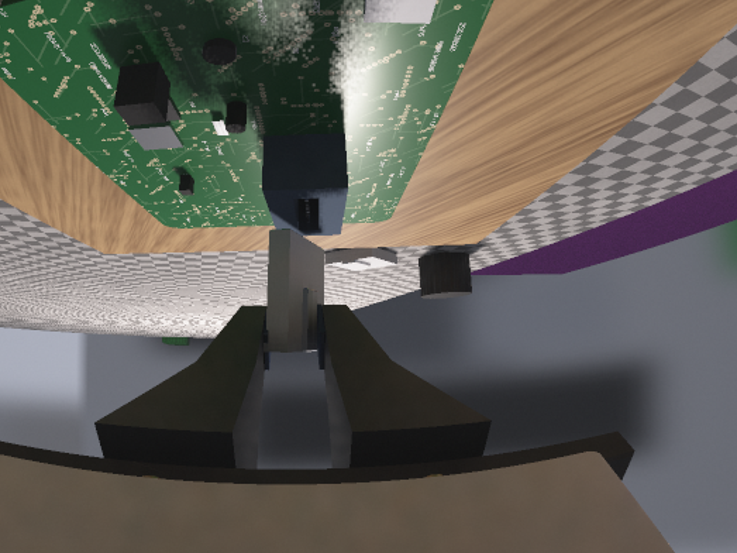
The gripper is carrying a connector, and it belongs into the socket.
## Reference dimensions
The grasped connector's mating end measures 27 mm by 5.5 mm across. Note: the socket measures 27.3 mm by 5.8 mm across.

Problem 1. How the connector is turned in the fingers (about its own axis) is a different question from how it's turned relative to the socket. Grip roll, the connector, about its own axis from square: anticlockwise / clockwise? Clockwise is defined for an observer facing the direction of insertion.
anticlockwise
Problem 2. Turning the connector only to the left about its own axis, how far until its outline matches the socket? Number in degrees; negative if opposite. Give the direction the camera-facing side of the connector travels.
-18
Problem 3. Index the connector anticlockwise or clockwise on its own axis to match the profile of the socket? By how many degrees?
clockwise, 18 degrees
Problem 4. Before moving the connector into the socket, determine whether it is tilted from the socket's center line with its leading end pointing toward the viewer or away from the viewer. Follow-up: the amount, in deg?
toward, 2 degrees
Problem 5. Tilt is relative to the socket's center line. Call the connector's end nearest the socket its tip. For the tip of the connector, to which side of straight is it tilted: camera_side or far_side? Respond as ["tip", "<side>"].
["tip", "camera_side"]
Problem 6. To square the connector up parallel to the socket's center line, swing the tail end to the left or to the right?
right
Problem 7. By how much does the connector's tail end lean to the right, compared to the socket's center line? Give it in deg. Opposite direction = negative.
-2
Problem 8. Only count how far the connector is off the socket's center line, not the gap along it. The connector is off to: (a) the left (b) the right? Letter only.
a
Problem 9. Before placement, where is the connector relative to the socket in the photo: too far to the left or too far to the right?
It's too far to the left.
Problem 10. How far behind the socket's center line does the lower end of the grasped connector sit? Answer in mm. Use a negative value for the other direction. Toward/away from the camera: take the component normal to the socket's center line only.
10
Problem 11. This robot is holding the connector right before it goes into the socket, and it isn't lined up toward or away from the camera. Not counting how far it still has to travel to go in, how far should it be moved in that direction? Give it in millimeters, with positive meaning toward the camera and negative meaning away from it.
+10 mm
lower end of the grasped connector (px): (299, 240)
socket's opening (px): (307, 216)
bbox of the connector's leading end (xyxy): [269, 228, 324, 249]
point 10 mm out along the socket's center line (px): (308, 255)
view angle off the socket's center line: 73 degrees
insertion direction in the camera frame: [-0.02, -0.97, 0.25]
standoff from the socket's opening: 4 mm
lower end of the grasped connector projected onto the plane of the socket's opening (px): (299, 227)
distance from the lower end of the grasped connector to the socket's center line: 10 mm
